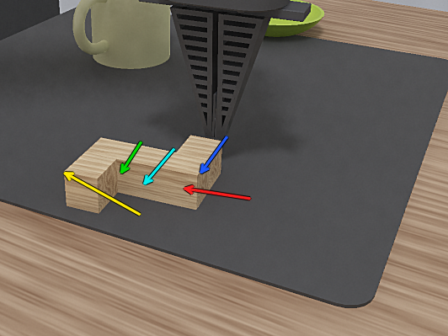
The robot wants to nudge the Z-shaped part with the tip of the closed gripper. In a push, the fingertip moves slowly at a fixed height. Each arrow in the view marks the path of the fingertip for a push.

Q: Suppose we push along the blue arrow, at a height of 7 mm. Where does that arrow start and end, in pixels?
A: From (226, 137) to (201, 172)

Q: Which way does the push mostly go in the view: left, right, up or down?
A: down

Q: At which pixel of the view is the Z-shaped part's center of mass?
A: (146, 172)

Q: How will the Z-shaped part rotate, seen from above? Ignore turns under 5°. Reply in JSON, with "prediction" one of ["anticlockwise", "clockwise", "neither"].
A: {"prediction": "clockwise"}
